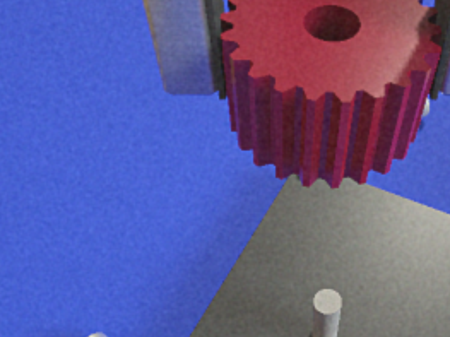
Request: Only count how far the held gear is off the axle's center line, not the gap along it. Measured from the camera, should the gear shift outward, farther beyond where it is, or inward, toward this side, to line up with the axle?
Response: Inward
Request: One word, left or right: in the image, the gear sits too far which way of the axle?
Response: left
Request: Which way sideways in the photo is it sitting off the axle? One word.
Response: left
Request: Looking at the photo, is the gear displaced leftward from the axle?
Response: Yes
